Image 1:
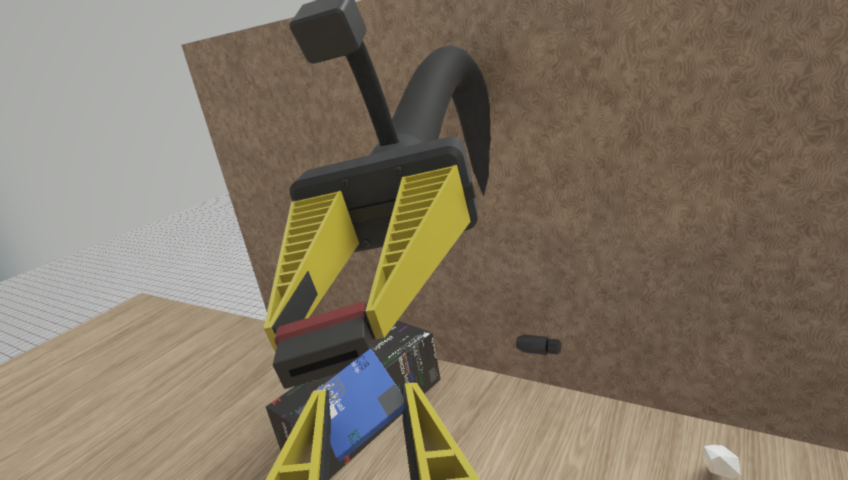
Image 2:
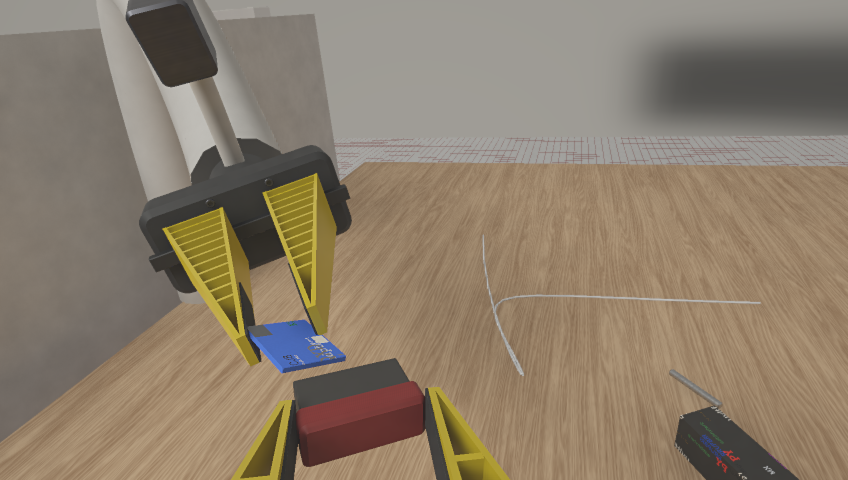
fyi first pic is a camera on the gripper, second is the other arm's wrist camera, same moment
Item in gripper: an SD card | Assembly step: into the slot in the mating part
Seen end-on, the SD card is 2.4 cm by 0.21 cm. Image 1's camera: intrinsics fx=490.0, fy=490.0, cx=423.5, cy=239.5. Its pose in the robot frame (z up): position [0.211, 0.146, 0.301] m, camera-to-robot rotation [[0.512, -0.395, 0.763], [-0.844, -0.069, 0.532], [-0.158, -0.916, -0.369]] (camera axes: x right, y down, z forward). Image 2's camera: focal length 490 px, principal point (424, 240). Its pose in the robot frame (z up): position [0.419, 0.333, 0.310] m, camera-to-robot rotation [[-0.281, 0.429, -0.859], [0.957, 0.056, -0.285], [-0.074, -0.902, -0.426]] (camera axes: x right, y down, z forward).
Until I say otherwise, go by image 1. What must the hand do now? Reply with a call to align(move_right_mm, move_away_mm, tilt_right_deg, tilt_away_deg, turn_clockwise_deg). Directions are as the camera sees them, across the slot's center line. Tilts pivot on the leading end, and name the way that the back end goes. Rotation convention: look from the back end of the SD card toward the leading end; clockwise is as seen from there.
align(-6.7, 4.7, -16, 7, 14)

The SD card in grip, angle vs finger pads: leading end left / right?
left

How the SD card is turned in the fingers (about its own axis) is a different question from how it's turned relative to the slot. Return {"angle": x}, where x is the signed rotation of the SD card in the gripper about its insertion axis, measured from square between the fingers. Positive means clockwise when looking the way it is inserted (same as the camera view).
{"angle": -30}

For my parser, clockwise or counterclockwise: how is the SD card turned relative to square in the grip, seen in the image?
counterclockwise

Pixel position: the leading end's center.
(342, 372)

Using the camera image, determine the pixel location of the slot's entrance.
(323, 363)

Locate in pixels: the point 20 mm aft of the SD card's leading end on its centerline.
(360, 406)

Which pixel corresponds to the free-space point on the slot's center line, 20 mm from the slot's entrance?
(320, 401)

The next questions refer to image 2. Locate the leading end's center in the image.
(315, 364)

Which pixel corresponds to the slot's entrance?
(347, 383)

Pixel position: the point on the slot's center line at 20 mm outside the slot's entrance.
(333, 350)

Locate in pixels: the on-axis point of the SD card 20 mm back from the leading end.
(289, 338)

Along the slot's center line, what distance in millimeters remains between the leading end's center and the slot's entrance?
11 mm

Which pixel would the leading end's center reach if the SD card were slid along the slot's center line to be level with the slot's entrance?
(322, 384)

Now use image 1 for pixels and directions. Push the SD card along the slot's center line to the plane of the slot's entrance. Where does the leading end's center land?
(343, 352)
